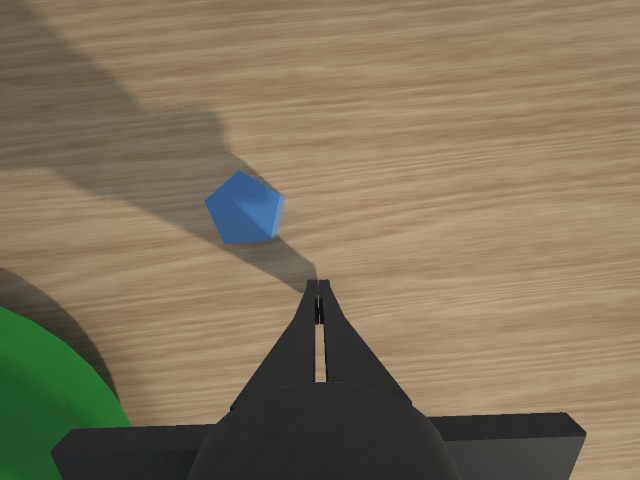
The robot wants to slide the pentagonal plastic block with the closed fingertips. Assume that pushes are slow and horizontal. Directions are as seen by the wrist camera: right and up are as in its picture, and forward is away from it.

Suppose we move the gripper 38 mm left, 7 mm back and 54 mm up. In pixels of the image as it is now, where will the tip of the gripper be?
(257, 207)

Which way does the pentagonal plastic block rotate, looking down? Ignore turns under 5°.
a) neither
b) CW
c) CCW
c

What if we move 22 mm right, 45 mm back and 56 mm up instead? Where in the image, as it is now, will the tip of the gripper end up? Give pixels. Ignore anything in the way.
(364, 190)
